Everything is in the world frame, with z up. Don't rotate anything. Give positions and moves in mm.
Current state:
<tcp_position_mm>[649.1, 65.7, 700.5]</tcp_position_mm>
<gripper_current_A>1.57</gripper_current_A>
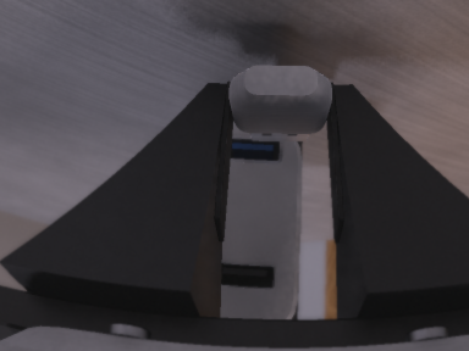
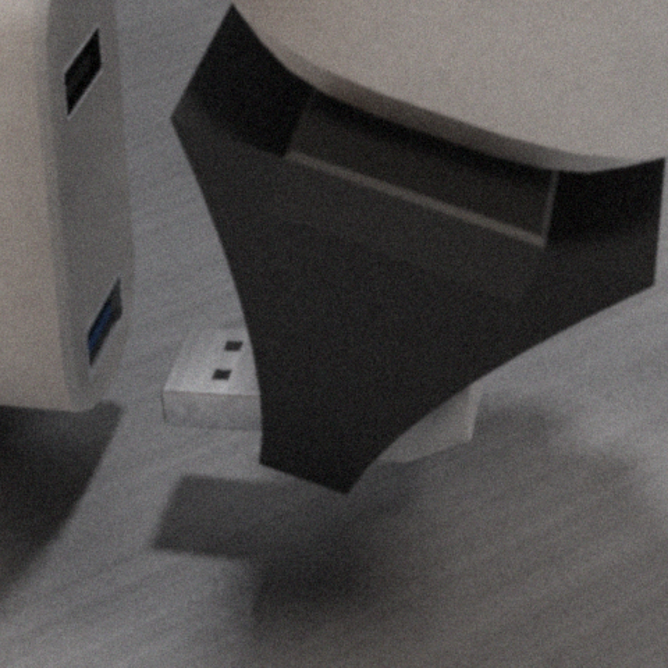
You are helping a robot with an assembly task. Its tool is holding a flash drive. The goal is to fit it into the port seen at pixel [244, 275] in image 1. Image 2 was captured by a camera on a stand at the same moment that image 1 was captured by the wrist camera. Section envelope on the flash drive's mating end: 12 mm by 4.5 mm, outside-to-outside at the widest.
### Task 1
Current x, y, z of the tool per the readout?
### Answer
[649.1, 65.7, 700.5]
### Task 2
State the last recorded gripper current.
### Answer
1.57 A
